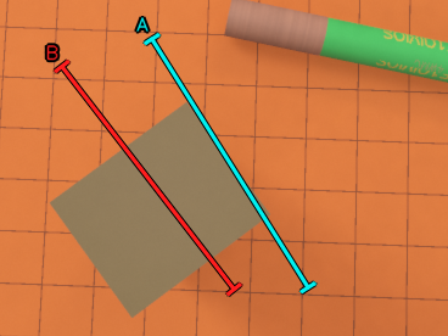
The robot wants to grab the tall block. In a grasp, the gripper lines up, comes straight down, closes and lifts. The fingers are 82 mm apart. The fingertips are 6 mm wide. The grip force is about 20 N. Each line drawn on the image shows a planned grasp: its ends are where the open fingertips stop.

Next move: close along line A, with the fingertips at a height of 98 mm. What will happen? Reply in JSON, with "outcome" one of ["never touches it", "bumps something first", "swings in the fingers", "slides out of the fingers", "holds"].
{"outcome": "holds"}
